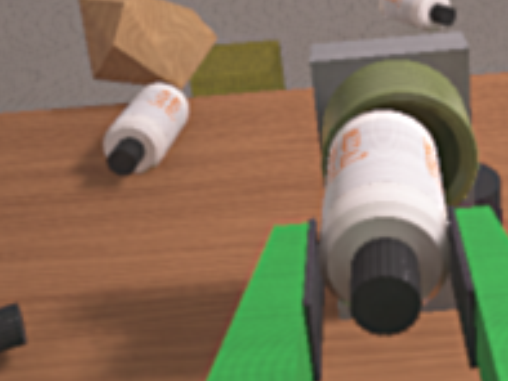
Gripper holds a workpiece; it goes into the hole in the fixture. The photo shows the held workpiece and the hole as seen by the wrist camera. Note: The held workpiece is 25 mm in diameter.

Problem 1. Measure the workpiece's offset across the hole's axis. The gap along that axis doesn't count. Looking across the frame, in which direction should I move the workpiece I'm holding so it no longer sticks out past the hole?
To the right.

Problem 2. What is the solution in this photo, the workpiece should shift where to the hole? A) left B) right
B

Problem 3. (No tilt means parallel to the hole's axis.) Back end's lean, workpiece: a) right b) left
b

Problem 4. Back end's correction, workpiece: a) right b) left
a

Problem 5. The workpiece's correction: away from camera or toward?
Away from the camera.
